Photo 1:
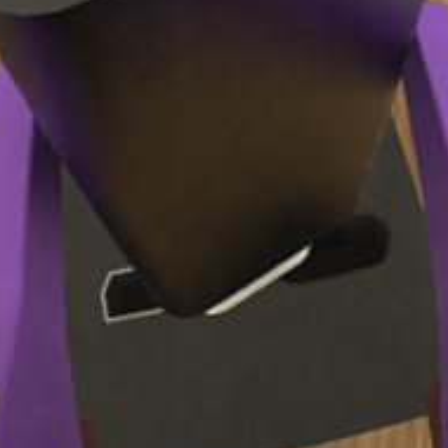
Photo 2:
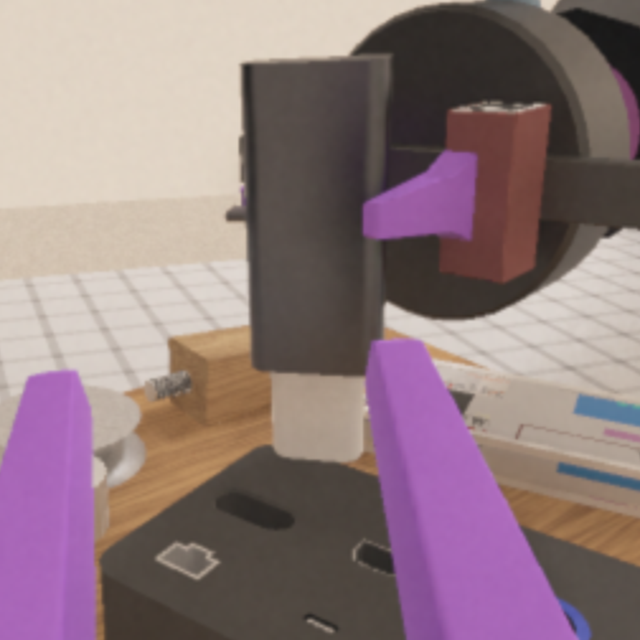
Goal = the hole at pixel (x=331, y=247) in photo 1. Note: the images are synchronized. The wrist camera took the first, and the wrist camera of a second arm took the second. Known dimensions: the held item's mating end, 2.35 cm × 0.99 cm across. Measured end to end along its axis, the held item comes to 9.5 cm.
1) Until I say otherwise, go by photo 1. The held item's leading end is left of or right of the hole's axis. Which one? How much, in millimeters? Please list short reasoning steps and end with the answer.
Tip at [246, 263], hole at [331, 247]
Gap along the axis ≈ 21.9 mm
Pushed straight in, it lands at [255, 288]
Its miss has a component of 77.7 px left
Scale that way ≈ 5.13 px/mm
Offset = 77.7 / 5.13 = 15.1 mm
So: Left, 15.1 mm
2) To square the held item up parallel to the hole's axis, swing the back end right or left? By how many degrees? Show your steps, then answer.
Tip at [246, 263]
50 mm back along its center line: [235, 143]
If it were straight, that would be at [209, 158]
The difference has a component of 25.8 px right
At about 9.56 px/mm, that's 25.8 / 9.56 = 2.7 mm
Its back end leans asin(2.7 / 50) = 3° that way, so its tip points left
So: Left, 3 deg
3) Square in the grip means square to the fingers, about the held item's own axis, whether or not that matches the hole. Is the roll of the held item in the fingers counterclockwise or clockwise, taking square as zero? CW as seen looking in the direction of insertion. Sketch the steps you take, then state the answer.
Across its tip, its midline runs from [190, 299] to [301, 228]
Square in the fingers, that would run from [180, 269] to [312, 257]
So it's rolled about 29° counterclockwise
So: Counterclockwise
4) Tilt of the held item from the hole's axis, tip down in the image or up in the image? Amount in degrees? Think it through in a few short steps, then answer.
Tip at [246, 263]
50 mm back along its center line: [235, 143]
If it were straight, that would be at [209, 158]
The difference has a component of 14.1 px up in the image
At about 8.92 px/mm, that's 14.1 / 8.92 = 1.6 mm
Its back end leans asin(1.6 / 50) = 2° that way, so its tip points down in the image
So: Down, 2 deg
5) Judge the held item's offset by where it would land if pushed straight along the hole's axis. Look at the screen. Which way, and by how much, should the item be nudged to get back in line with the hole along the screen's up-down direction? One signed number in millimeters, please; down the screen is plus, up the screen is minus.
-7.6 mm
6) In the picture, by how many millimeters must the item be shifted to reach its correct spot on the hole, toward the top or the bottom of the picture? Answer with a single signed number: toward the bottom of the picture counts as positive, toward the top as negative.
-7.6 mm
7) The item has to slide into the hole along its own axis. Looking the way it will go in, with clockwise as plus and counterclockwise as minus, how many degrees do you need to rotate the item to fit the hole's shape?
+21°
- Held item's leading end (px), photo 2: [317, 451]
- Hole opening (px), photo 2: [254, 508]
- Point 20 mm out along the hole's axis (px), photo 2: [256, 445]
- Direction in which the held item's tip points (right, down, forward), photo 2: [0.05, 0.91, 0.41]
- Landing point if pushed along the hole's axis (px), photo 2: [312, 521]
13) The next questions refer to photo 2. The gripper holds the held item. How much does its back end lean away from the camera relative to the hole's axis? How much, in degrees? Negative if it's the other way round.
1
